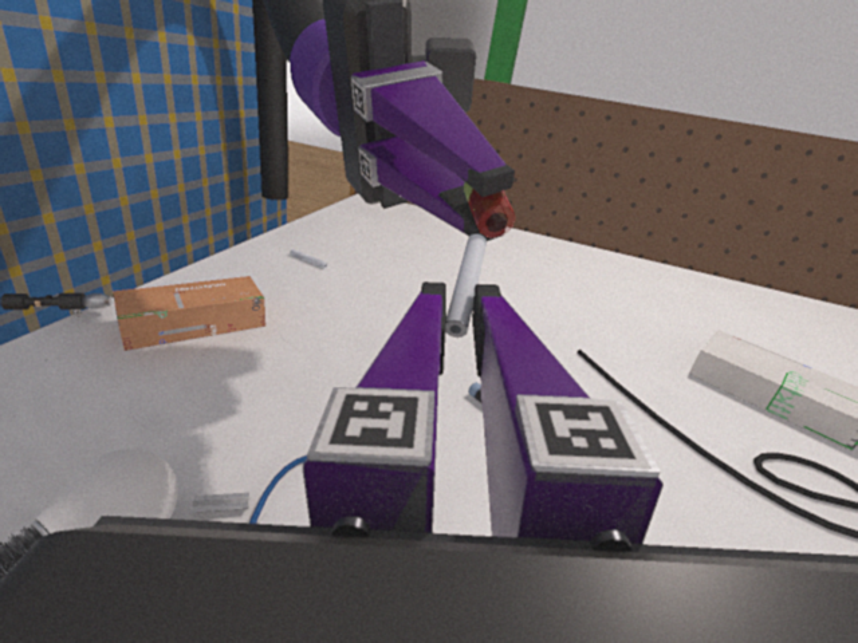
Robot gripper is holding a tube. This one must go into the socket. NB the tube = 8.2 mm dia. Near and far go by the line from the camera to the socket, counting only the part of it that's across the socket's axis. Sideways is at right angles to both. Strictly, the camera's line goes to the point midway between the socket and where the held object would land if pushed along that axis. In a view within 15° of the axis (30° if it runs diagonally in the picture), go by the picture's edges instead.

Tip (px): (476, 242)
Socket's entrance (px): (496, 222)
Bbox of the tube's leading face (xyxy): [467, 234, 486, 251]
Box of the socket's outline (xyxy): [485, 212, 508, 232]
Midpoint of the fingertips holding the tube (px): (459, 303)
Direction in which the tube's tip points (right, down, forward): [0.21, -0.66, 0.72]
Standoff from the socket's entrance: 0.63 cm
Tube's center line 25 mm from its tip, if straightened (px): (491, 283)
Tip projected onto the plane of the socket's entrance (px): (473, 233)

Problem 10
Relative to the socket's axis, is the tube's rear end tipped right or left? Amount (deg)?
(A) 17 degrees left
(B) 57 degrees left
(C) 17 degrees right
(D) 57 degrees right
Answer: A

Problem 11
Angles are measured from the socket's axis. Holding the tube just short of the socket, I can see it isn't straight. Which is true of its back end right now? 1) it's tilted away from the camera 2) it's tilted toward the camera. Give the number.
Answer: 2

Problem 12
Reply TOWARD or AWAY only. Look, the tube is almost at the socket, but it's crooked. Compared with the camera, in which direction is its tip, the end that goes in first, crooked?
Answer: AWAY

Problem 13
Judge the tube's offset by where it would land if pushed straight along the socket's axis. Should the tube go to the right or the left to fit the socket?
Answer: It should go to the right.

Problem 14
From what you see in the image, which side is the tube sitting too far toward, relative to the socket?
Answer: The left
